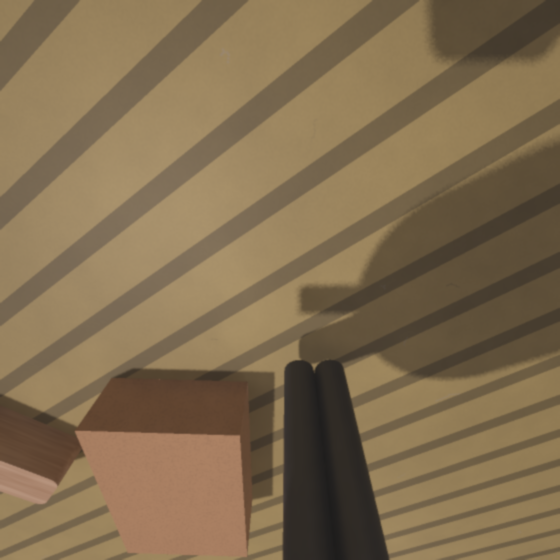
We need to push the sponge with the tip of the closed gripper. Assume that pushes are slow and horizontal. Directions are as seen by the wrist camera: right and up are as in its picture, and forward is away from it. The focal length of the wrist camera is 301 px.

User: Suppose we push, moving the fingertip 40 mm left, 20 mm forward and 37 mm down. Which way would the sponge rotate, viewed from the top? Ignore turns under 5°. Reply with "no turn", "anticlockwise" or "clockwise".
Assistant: anticlockwise
